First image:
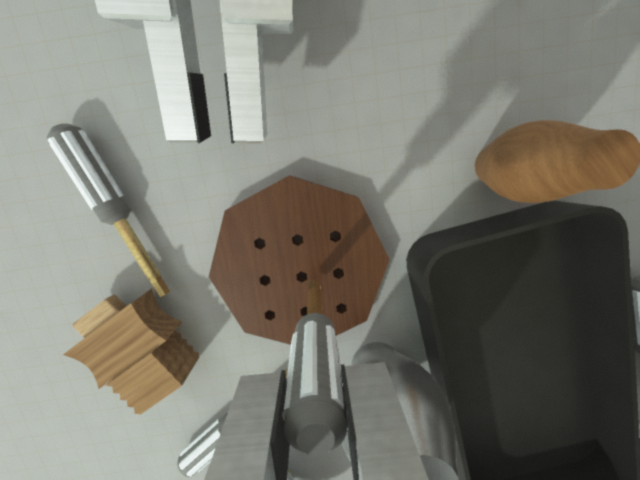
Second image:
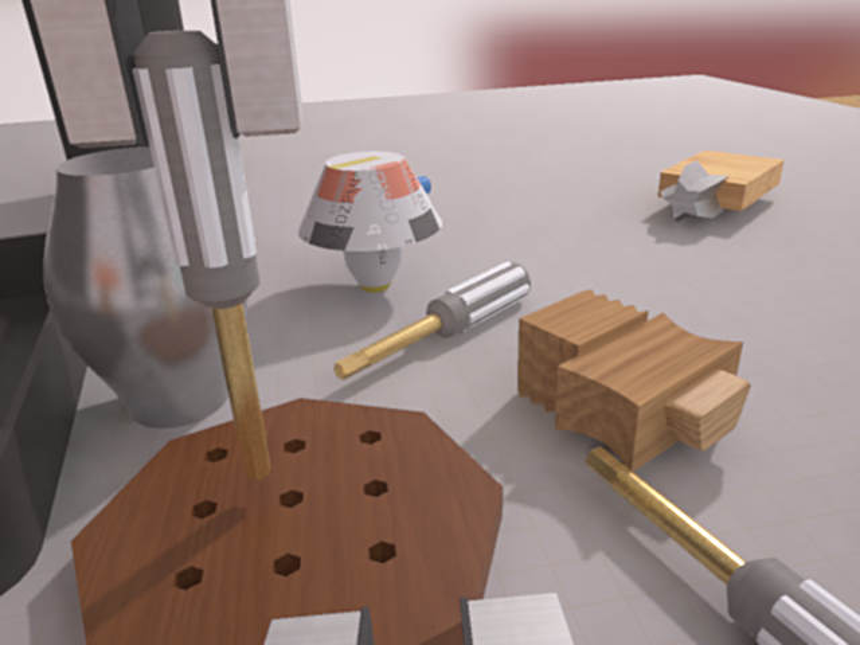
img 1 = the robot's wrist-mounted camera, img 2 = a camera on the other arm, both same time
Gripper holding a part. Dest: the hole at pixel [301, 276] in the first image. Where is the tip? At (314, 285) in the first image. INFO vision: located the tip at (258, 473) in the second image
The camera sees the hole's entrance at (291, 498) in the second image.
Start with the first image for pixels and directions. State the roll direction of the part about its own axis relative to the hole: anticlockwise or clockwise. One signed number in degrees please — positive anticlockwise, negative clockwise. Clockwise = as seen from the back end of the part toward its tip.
0
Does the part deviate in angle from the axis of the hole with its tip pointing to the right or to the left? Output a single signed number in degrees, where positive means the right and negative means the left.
0
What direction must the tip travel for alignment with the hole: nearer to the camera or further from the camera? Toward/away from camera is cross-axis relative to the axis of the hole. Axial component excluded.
Nearer
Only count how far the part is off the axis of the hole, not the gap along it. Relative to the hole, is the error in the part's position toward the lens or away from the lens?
Away from the lens
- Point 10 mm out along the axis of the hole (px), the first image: (300, 283)
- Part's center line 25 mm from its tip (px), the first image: (315, 306)
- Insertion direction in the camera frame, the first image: [-0.02, -0.22, 0.98]
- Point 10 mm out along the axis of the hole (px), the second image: (285, 463)
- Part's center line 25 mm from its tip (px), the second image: (240, 378)
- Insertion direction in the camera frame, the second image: [0.04, 0.89, 0.45]
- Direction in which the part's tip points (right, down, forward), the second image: [0.04, 0.89, 0.45]
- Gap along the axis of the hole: 6 mm
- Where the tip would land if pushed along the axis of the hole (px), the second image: (262, 494)
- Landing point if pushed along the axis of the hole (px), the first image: (314, 280)
